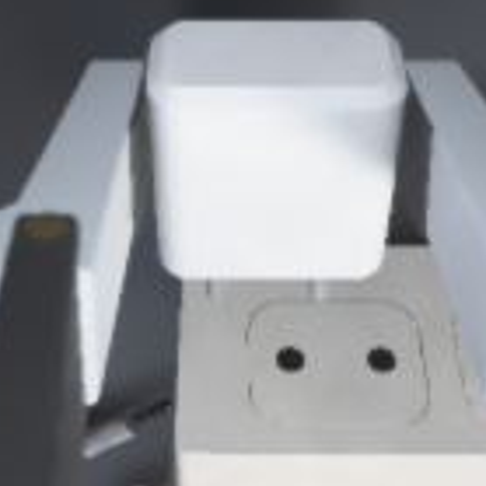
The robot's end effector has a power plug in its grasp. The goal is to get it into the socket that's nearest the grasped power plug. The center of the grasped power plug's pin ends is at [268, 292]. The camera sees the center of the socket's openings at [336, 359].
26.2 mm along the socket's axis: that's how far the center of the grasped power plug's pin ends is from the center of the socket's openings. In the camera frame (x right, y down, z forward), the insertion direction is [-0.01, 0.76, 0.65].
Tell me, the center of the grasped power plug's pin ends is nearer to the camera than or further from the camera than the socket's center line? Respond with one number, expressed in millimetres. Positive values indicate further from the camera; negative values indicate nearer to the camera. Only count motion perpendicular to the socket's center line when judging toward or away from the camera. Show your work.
Tip at [268, 292], socket at [336, 359]
Gap along the axis ≈ 26.2 mm
Pushed straight in, it lands at [264, 368]
Its miss has a component of 17.2 px nearer to the camera
Scale that way ≈ 4.32 px/mm
Offset = 17.2 / 4.32 = 4.0 mm
So: -4.0
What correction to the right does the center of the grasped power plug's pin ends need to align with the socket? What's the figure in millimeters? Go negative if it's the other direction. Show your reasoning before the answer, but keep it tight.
Tip at [268, 292], socket at [336, 359]
Gap along the axis ≈ 26.2 mm
Pushed straight in, it lands at [264, 368]
Its miss has a component of 70.1 px to the left
Scale that way ≈ 4.86 px/mm
Offset = 70.1 / 4.86 = 14.4 mm
So: 14.4
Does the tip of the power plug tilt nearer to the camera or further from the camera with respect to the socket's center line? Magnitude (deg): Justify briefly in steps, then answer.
If it were straight, the power plug would be seen about 35° from end-on
It's seen about 36° from end-on
Its tail end leans 36 - 35 = 1° further from the camera, so its tip points nearer to the camera
So: nearer, 1°
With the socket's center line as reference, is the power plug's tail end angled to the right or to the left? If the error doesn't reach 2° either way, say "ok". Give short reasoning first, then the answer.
Tip at [268, 292]
50 mm back along its center line: [274, 96]
If it were straight, that would be at [277, 101]
The difference has a component of 3.0 px to the left
At about 6.41 px/mm, that's 3.0 / 6.41 = 0.5 mm
Its tail end leans asin(0.5 / 50) = 1° that way, so its tip points to the right
So: ok
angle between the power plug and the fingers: 70°
